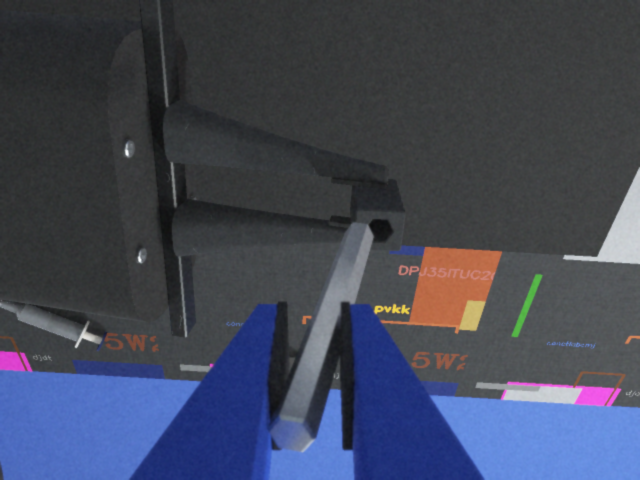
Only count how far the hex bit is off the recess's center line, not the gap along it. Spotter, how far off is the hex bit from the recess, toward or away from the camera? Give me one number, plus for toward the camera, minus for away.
+6.7 mm
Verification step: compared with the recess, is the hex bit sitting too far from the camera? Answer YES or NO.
NO
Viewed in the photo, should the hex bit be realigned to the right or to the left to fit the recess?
Right
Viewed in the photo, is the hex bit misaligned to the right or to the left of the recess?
Left
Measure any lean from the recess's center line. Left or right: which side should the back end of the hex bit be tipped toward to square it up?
Right
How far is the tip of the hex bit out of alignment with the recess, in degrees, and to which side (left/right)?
10 degrees, right
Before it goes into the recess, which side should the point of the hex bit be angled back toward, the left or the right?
It should be angled back toward the left.
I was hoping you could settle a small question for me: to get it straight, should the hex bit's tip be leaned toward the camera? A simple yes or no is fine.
Yes
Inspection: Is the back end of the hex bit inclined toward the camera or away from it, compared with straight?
The back end is inclined 5° toward the camera.
